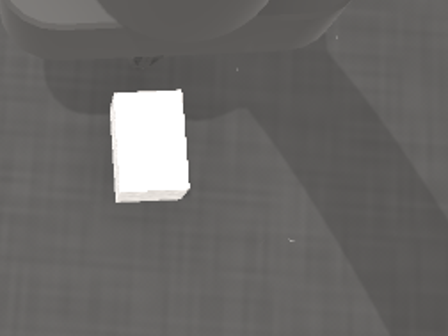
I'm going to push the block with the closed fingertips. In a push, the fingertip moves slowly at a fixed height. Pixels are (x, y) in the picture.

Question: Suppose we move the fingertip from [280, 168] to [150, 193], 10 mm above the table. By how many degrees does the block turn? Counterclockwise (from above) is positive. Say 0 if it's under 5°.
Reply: -39
